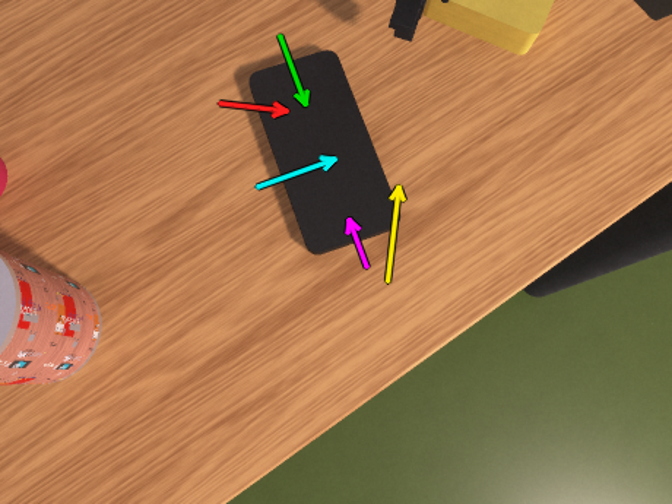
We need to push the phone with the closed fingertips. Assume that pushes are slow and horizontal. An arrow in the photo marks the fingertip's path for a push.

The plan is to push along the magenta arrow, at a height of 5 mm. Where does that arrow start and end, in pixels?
From (366, 266) to (349, 219)

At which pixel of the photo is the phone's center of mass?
(322, 149)

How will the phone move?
It slides along with almost no turn.
